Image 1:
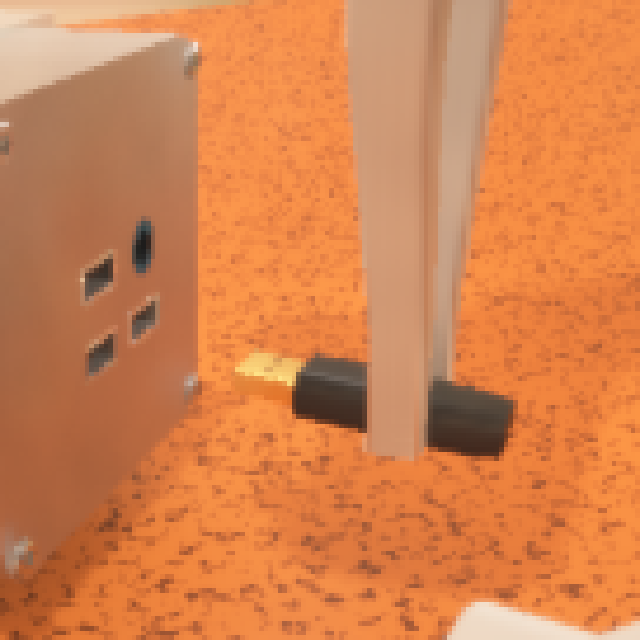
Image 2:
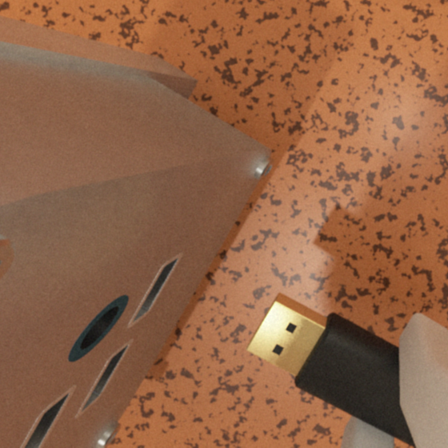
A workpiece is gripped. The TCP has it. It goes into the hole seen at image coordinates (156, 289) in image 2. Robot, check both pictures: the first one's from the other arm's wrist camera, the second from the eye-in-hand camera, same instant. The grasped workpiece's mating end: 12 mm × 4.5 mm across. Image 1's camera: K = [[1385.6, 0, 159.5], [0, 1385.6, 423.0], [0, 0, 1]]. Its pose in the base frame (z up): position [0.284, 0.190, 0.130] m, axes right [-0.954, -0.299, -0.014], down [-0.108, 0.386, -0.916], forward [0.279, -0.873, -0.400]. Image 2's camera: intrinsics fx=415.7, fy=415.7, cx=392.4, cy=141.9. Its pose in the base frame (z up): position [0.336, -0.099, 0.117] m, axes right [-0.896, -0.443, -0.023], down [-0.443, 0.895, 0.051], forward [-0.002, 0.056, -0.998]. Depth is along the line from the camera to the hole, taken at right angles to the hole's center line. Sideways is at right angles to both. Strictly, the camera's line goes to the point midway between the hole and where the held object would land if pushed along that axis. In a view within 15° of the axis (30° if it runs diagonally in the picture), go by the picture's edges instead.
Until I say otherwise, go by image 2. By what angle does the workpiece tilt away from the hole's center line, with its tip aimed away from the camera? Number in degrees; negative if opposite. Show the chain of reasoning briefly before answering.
Tip at [262, 320]
30 mm back along its center line: [385, 385]
If it were straight, that would be at [385, 393]
The difference has a component of 2.9 px farther from the camera
At about 1.23 px/mm, that's 2.9 / 1.23 = 2.4 mm
Its rear end leans asin(2.4 / 30) = 5° that way, so its tip points closer to the camera
=> -5
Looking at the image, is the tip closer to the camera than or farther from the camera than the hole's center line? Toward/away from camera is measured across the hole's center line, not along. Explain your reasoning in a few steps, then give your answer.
Image 2: tip at [262, 320], hole at [156, 289]
Image 1: tip at [242, 370], hole at [144, 319]
Let g be the gap along the axis, d the offset away from image 2's camera, and s the offset downward in image 2
s ≈ -4.8 mm
In image 2 it looks 20.9 mm out along the axis: 0.97 g + 0.25 d + 0.01 s = 20.9
In image 1 it looks 7.4 mm across the axis (down is positive): 0.98 d - 0.2 s = 7.4
Solving: g = 19.9 mm, d = 6.6 mm
=> farther
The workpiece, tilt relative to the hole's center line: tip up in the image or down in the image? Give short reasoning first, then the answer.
Tip at [262, 320]
30 mm back along its center line: [385, 385]
If it were straight, that would be at [385, 393]
The difference has a component of 7.4 px up in the image
At about 5.35 px/mm, that's 7.4 / 5.35 = 1.4 mm
Its rear end leans asin(1.4 / 30) = 3° that way, so its tip points down in the image
=> down
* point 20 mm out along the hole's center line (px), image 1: [242, 331]
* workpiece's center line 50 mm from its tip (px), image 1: [505, 429]
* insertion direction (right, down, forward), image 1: [-0.93, -0.14, 0.35]
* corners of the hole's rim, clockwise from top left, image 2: [164, 265], [179, 256], [148, 310], [131, 323]
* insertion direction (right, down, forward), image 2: [-0.86, -0.51, -0.01]
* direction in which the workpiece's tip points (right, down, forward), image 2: [-0.86, -0.51, -0.10]
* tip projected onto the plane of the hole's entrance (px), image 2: [180, 271]
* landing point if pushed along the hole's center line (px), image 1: [146, 358]
